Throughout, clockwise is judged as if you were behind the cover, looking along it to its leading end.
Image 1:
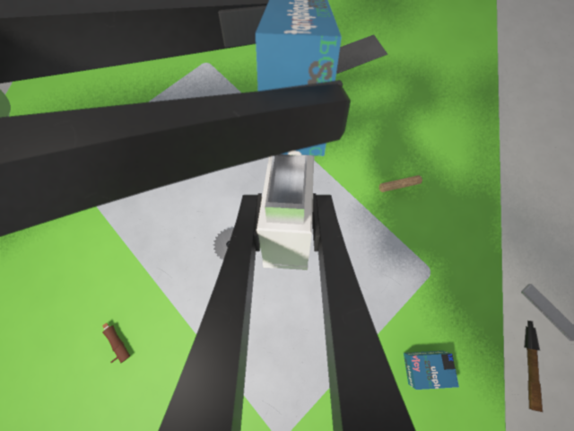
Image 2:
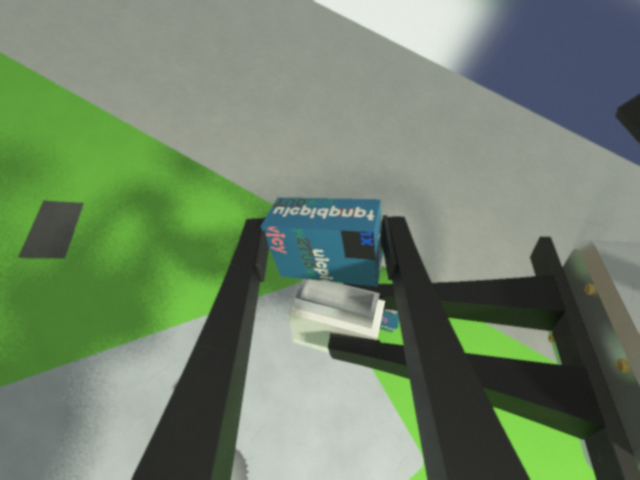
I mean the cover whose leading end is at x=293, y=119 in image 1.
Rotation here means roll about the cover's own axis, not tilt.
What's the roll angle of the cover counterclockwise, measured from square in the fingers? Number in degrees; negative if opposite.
-15
